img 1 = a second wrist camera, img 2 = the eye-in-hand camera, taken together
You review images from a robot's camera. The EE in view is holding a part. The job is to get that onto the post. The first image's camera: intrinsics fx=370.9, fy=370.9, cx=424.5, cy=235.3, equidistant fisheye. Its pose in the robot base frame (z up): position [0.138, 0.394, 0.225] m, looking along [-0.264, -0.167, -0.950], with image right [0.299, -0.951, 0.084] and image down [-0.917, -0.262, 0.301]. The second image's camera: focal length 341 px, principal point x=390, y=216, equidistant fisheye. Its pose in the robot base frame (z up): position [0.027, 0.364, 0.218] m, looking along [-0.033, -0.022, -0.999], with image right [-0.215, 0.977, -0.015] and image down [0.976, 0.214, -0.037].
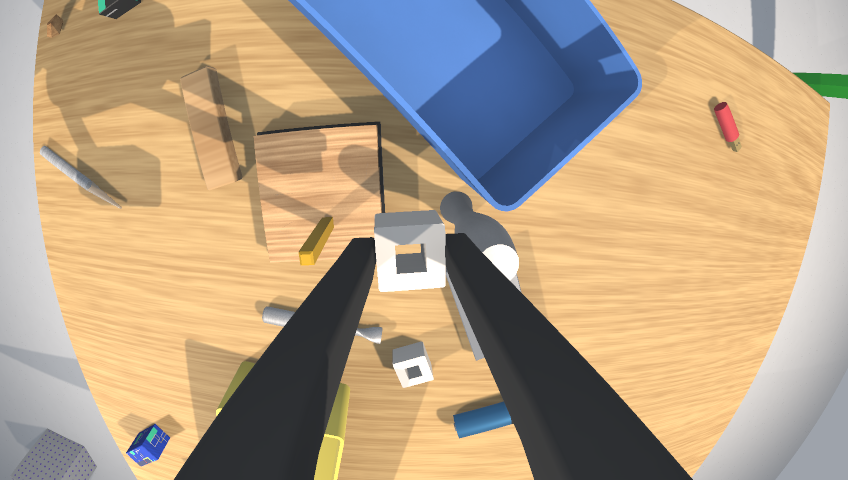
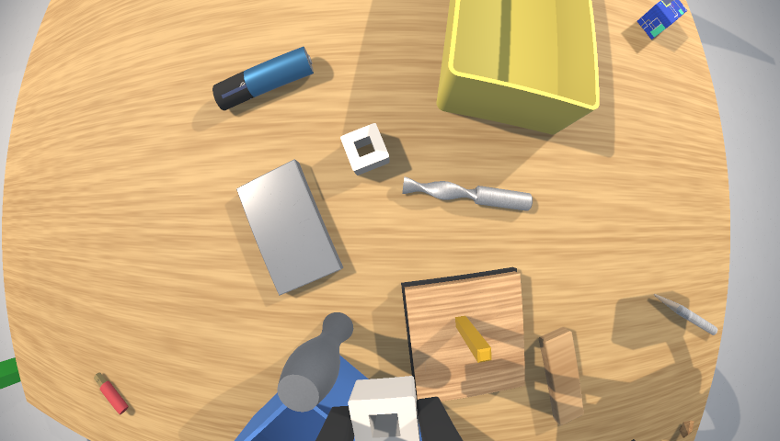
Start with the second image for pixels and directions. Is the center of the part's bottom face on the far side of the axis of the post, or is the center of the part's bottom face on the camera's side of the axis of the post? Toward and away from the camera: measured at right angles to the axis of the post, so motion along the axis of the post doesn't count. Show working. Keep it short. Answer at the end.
The second image: leading end at x=387, y=402, post at x=485, y=356
The first image: leading end at x=407, y=240, post at x=305, y=259
Let g be the gap along the axis, d the offset away from the second image's camera, and s the offset to the right in the second image
s ≈ -44.6 mm
In the second image it looks -5.2 mm out along the axis: 0.44 g + 0.85 d + 0.29 s = -5.2
In the first image it looks -25.5 mm out along the axis: 0.42 g - 0.64 d + 0.65 s = -25.5
Solving: g = 12.4 mm, d = 2.7 mm
Final answer: Far side
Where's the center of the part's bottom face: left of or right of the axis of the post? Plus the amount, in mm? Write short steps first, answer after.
Leading end at x=387, y=402, post at x=485, y=356
Gap along the axis ≈ 12.5 mm
Pushed straight on, it lands at x=388, y=389
Its miss has a component of 102.9 px left
Scale that way ≈ 2.31 px/mm
Offset = 102.9 / 2.31 = 44.5 mm
Final answer: Left, 44.5 mm
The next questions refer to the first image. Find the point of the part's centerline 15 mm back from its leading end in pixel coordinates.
x=410, y=255
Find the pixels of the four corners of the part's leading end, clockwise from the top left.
x=374, y=213, x=436, y=209, x=437, y=266, x=378, y=271
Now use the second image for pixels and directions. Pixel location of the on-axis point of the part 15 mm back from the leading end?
x=385, y=421
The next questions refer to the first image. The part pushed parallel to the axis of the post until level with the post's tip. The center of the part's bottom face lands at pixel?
x=405, y=231
